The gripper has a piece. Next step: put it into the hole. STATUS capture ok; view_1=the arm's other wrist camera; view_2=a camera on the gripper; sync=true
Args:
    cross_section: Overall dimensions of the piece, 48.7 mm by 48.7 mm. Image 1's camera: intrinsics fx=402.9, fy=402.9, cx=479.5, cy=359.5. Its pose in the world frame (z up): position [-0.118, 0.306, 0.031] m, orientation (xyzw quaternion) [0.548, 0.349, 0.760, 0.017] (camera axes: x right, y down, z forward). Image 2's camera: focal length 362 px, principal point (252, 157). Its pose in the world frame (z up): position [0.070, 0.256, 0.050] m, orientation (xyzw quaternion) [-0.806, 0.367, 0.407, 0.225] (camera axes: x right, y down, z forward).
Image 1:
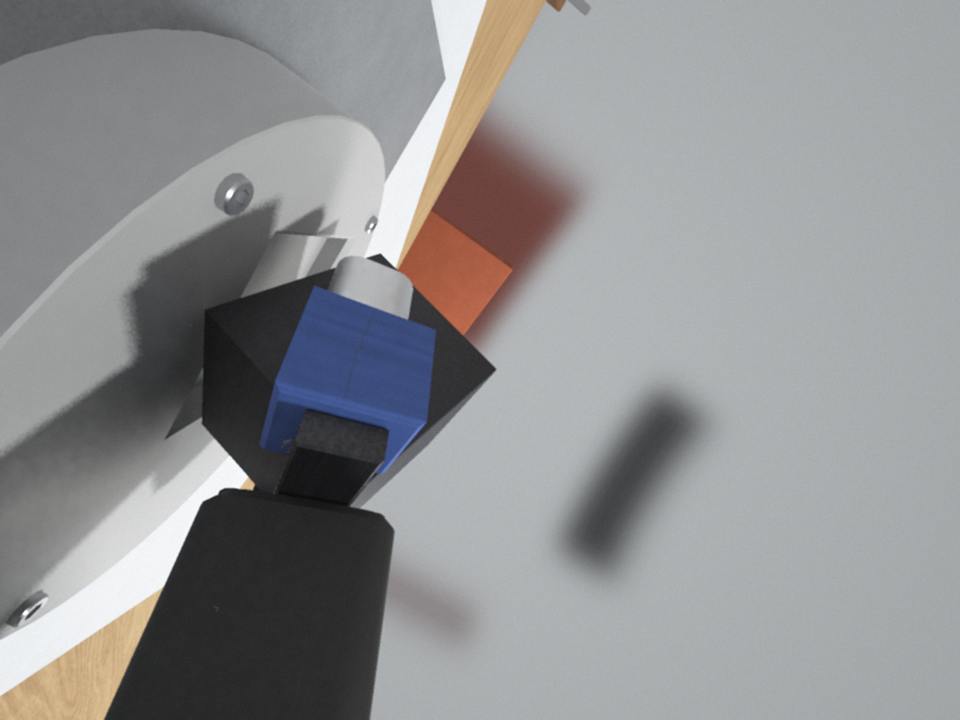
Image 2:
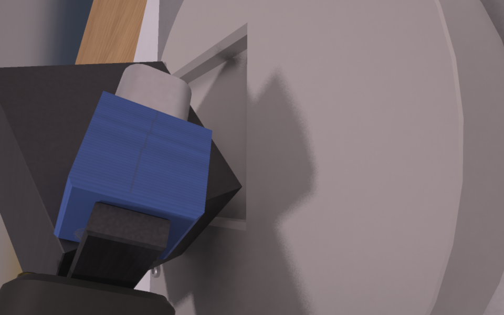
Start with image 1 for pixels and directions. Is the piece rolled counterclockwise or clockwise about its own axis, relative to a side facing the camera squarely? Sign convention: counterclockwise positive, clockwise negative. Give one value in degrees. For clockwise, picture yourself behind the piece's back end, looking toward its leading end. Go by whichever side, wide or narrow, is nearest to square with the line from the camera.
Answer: -31
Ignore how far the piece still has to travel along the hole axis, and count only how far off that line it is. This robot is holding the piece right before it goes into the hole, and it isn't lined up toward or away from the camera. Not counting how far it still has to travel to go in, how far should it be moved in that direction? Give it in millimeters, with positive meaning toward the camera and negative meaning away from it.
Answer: -10.2 mm
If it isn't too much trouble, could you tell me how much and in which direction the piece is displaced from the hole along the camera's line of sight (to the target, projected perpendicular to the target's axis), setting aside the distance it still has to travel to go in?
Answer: 10.2 mm toward the camera
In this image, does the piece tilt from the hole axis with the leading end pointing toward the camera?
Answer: No
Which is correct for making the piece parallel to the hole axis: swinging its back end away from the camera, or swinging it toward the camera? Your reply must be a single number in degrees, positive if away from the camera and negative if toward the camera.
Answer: 12
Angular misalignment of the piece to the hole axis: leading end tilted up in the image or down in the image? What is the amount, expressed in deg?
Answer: 14 degrees up
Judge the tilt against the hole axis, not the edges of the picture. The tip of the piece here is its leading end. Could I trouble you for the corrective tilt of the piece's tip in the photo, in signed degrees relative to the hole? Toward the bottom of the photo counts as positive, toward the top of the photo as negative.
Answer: +14°
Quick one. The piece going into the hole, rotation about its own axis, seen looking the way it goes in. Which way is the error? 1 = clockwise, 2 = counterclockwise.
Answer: 2
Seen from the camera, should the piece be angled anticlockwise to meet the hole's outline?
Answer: No
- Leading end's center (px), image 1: (291, 336)
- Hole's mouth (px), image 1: (278, 320)
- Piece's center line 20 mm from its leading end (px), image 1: (339, 387)
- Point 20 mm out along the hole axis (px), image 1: (336, 356)
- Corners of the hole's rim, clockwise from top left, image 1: (276, 238), (353, 242), (279, 367), (173, 430)
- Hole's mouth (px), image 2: (199, 137)
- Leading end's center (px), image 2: (173, 164)
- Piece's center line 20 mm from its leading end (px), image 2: (117, 179)
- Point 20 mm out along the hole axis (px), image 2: (143, 131)
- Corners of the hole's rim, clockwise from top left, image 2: (170, 79), (243, 31), (242, 223), (166, 213)
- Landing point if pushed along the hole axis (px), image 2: (195, 166)
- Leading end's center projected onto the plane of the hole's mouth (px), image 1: (264, 319)
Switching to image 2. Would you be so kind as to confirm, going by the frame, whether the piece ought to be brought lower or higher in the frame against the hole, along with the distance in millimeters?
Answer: Higher, 10.4 mm
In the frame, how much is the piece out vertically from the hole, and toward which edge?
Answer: 10.4 mm, toward the bottom edge
